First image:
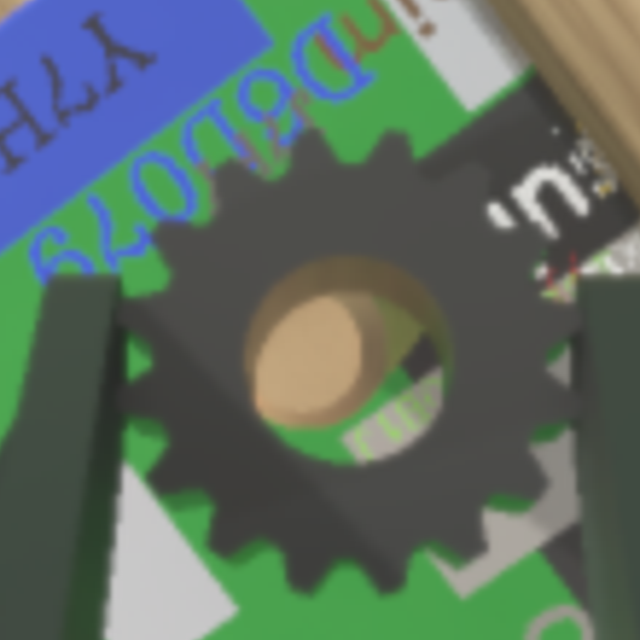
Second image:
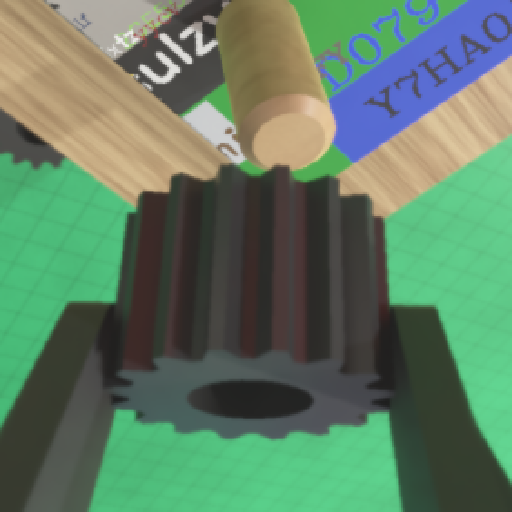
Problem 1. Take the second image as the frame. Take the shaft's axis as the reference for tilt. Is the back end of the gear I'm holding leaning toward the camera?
No.
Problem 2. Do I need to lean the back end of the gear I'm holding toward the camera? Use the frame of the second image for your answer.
Yes.
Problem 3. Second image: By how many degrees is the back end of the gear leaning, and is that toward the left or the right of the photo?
13°, toward the left.
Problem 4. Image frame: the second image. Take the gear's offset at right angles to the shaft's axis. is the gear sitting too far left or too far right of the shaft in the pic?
too far left
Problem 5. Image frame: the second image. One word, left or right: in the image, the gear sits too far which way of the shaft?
left
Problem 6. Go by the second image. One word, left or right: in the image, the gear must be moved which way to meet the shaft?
right
